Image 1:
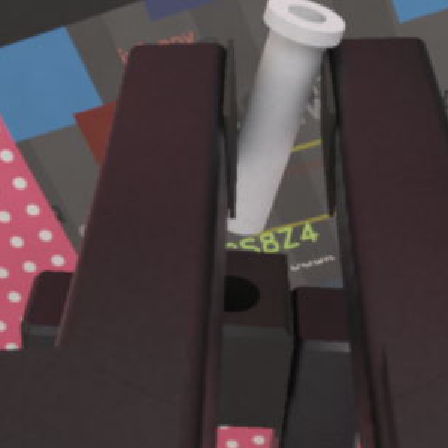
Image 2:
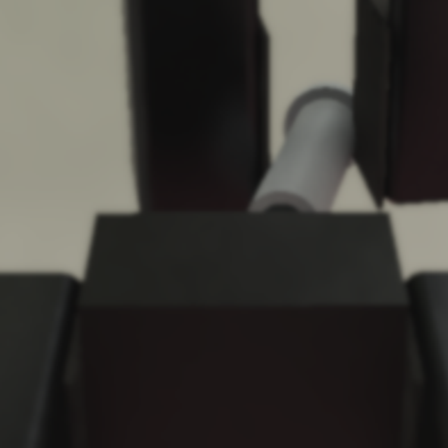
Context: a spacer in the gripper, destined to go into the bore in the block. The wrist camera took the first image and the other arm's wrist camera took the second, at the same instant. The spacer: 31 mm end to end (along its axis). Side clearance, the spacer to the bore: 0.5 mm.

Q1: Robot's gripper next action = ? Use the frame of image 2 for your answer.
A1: Tilt the spacer's rear end 11 degrees to the left and 3 degrees nearer to the camera, pivoting on its tip. Then guide it straight in.
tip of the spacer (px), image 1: [238, 219]
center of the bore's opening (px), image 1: [231, 293]
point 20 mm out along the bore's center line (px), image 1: [242, 177]
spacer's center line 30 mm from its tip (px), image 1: [304, 22]
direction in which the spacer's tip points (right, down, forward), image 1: [-0.29, 0.84, 0.46]
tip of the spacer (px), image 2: [282, 227]
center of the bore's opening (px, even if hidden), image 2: [286, 290]
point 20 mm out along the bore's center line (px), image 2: [281, 199]
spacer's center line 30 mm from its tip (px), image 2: [328, 128]
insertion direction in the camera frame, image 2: [0.02, 0.53, -0.85]
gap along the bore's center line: 13 mm
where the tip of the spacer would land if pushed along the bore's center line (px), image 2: [286, 289]
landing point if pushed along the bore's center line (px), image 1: [231, 293]
